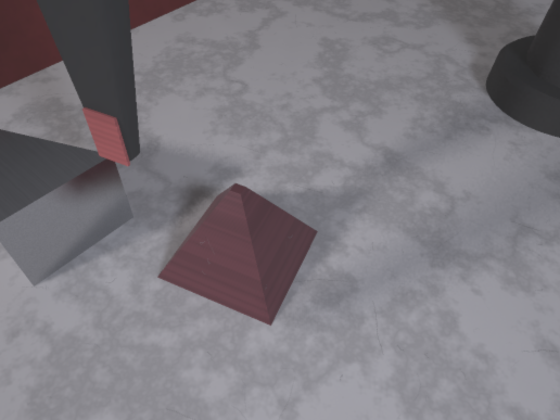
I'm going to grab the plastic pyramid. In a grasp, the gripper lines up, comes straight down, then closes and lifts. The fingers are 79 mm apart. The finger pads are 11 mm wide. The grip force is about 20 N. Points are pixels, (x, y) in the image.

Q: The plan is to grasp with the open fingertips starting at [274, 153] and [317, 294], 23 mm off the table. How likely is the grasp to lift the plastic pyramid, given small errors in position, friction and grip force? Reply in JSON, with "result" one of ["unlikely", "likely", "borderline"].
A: {"result": "unlikely"}
